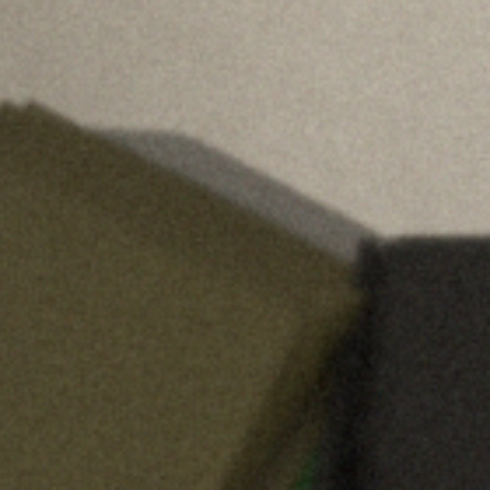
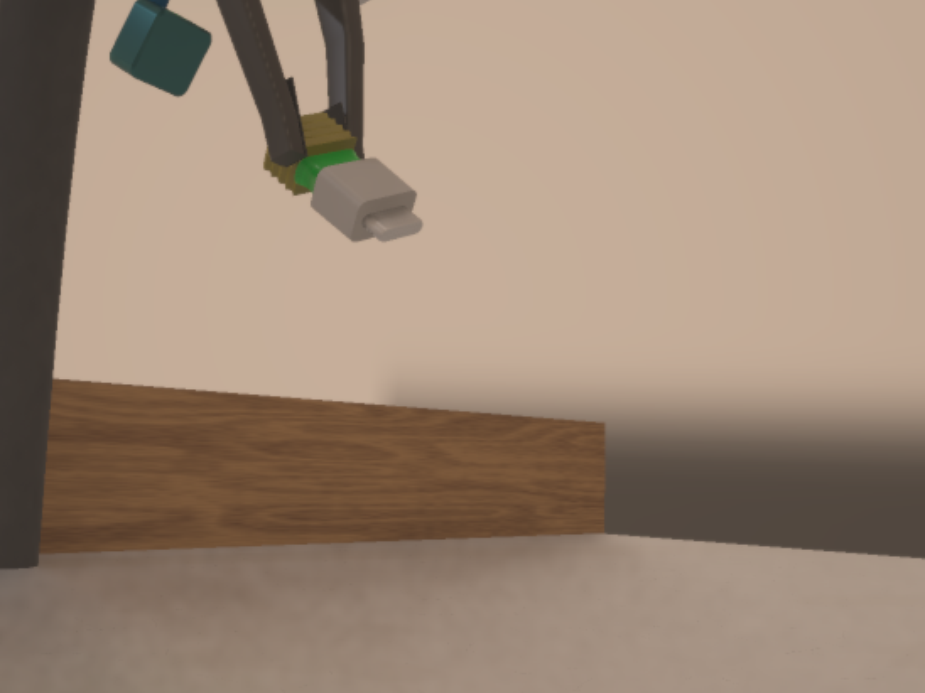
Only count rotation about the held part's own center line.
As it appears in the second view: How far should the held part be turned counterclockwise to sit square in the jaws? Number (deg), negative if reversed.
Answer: -27
